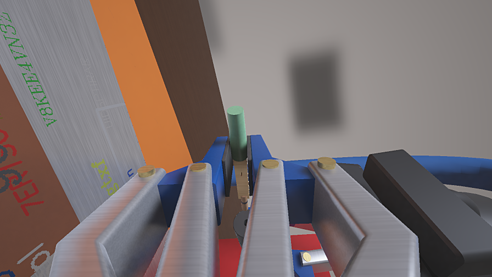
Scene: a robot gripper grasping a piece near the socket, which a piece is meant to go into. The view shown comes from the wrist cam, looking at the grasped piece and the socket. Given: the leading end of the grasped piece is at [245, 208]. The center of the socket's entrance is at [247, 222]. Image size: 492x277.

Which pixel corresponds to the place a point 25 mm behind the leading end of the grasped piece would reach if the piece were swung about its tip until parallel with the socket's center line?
[237, 182]
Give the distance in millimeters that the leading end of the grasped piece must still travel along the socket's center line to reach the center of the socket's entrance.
7 mm
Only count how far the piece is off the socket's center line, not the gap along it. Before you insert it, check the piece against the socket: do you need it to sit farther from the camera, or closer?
Closer
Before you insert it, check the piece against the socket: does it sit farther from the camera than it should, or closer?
Farther
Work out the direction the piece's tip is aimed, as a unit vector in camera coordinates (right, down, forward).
[0.08, 0.77, 0.63]
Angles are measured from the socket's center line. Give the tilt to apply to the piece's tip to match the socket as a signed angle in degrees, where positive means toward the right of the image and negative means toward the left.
+5°
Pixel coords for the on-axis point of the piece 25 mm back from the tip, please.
[242, 182]
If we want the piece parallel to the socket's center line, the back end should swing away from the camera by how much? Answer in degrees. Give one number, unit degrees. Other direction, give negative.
1
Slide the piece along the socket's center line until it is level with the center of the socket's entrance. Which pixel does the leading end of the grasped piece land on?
[246, 214]
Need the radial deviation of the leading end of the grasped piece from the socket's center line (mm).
5
